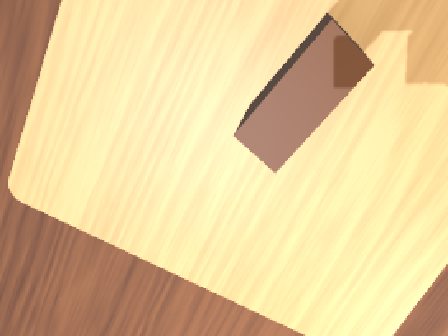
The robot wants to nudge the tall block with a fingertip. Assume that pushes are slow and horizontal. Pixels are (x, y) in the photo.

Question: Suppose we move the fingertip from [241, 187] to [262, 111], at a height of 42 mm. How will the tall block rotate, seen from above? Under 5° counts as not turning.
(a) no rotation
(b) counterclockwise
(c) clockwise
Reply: c
